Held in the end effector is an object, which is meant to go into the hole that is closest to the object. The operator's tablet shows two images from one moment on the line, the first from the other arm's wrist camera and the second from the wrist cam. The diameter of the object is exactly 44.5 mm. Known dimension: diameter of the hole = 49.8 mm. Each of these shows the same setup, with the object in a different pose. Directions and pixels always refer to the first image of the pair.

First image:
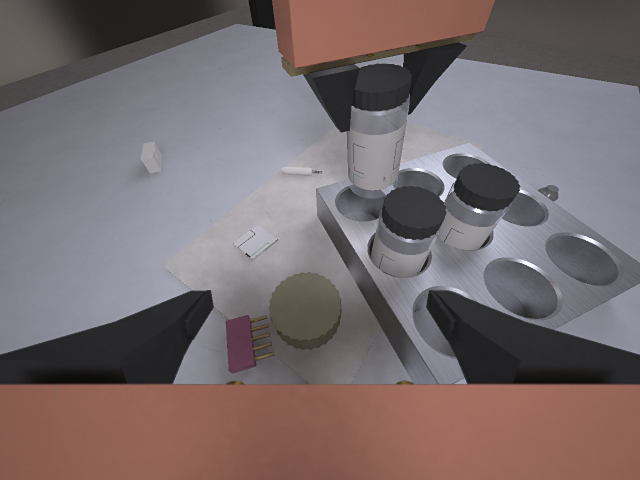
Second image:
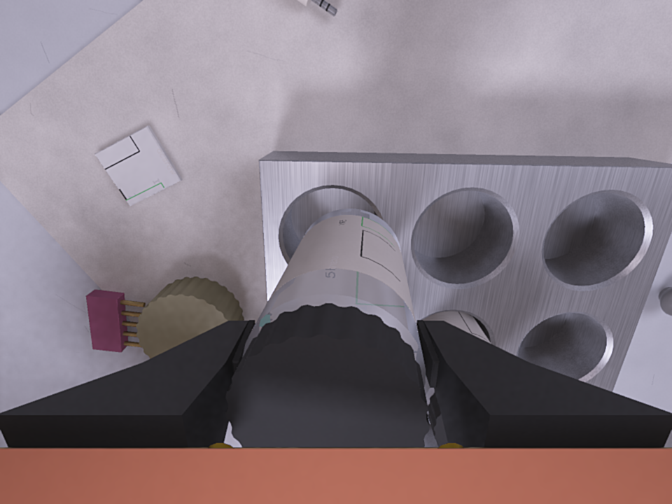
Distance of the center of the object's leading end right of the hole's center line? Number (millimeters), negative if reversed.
7.2

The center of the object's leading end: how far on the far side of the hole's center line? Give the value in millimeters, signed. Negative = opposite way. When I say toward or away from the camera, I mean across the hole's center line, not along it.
4.0

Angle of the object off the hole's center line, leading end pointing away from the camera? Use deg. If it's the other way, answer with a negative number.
3

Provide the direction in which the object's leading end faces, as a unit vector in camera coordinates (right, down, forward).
[0.11, 0.59, 0.80]

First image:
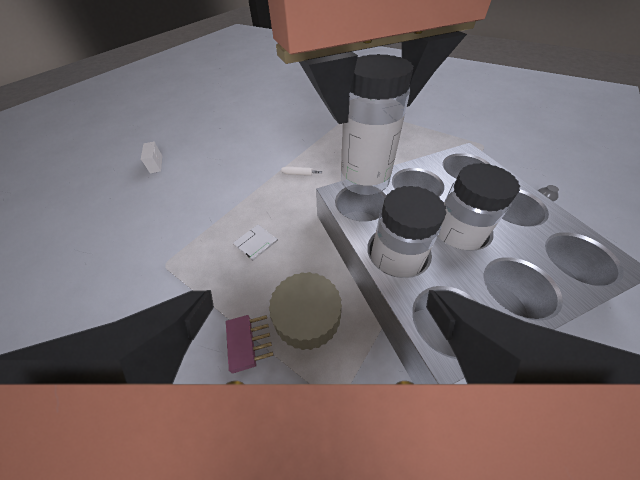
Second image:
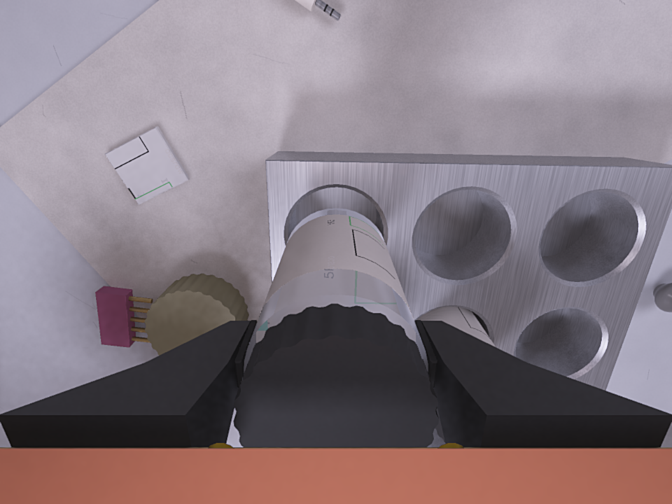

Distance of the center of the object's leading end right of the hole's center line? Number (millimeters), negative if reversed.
0.0

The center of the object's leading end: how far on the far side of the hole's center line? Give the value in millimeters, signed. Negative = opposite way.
0.0

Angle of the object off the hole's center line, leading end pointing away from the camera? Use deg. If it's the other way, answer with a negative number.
0

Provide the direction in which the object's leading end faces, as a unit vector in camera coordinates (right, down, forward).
[0.03, 0.62, 0.78]
